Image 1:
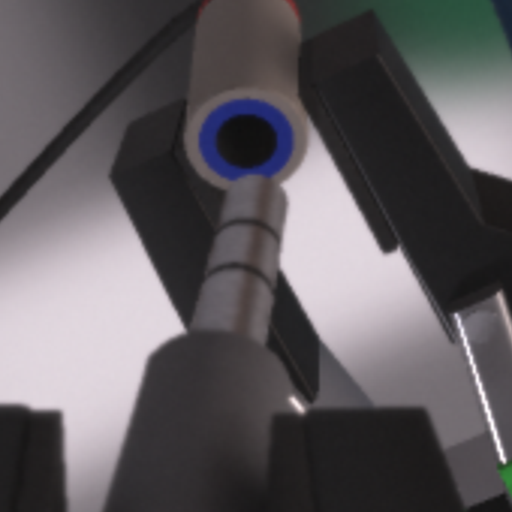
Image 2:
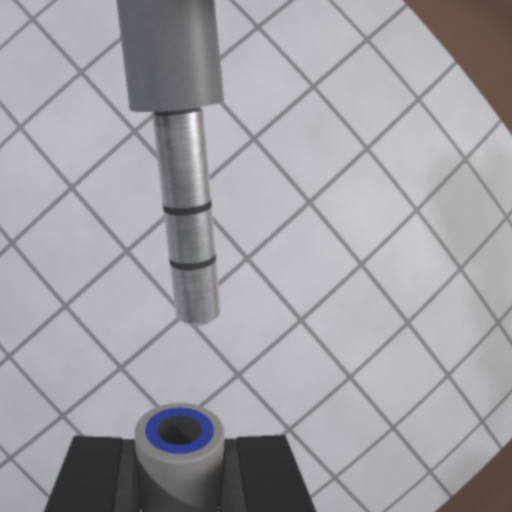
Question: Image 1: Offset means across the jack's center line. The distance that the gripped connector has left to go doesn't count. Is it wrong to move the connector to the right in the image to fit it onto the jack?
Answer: Yes

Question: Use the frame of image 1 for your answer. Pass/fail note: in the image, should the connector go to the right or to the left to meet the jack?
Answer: To the left

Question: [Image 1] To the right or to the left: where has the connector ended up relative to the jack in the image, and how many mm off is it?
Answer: To the right, 1 mm

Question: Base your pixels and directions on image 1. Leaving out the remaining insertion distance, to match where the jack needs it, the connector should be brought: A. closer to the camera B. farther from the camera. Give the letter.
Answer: B

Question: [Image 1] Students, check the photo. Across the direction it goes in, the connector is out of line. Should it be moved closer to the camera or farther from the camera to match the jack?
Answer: Farther

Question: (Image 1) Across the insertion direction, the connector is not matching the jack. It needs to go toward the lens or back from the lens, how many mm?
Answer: Back from the lens, 4 mm.

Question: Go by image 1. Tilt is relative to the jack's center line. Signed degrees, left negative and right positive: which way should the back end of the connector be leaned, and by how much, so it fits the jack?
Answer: +6°
